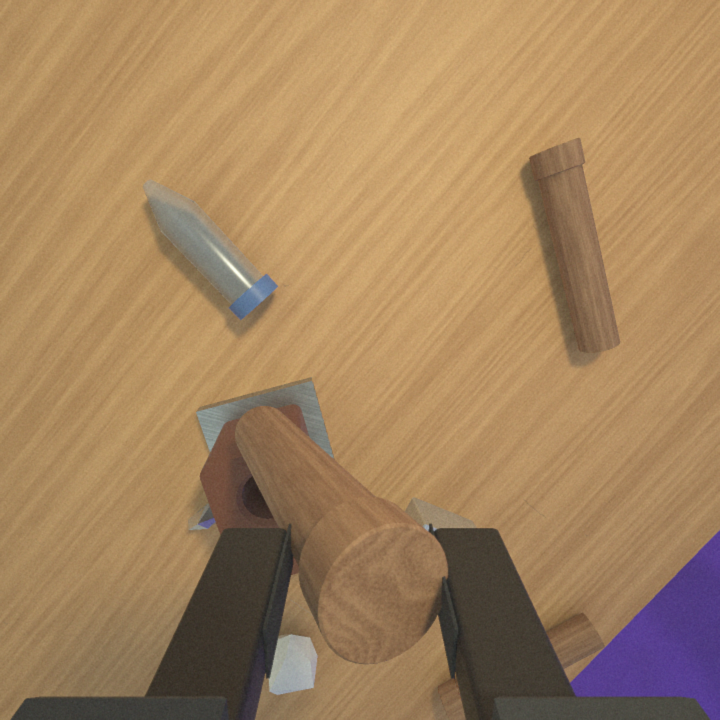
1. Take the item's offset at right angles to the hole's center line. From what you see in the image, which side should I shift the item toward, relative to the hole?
The right
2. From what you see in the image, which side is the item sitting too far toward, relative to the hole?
The left
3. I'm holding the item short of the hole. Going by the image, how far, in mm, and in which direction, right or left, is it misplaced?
6.8 mm, left
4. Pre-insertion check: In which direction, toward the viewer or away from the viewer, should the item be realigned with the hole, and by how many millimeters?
Away from the viewer, 32.4 mm
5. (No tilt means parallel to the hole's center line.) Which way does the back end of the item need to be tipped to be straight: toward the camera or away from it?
The back end needs to be tipped away from the camera.
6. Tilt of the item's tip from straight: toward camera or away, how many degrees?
Away, 9°
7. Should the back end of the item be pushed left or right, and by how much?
Left, 14°
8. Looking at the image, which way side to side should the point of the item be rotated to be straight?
Right
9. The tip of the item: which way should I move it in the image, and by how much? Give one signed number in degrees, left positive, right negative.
-14°
